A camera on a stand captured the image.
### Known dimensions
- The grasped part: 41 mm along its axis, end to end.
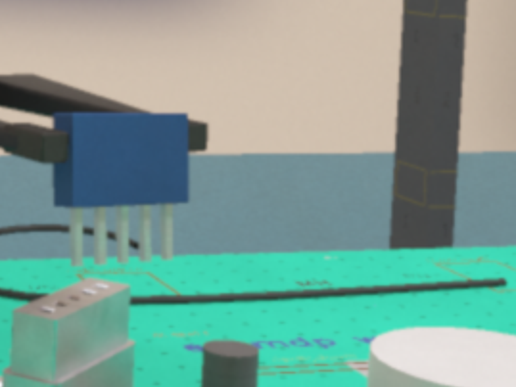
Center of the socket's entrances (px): [73, 297]
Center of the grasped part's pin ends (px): [122, 262]
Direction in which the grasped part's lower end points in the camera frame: [0.00, 1.00, -0.07]
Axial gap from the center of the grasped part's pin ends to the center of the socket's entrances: 13 mm
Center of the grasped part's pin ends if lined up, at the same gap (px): [75, 253]
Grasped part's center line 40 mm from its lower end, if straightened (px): [129, 119]
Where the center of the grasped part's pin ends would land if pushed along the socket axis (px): [120, 308]
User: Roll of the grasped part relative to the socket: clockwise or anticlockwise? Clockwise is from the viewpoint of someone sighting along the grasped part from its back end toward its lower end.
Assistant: Clockwise
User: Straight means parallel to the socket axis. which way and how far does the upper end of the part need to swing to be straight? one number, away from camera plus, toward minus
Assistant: -8°
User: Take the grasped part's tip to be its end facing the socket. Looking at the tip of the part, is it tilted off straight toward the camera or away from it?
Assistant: Toward
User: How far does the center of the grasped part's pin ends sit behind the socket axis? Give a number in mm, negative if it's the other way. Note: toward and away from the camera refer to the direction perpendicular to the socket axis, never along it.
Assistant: -8
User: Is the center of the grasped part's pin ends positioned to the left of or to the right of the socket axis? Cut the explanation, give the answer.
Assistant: Right
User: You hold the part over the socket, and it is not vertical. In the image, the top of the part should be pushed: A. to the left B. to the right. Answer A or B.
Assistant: B
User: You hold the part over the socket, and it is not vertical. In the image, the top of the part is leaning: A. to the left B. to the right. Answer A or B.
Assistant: A
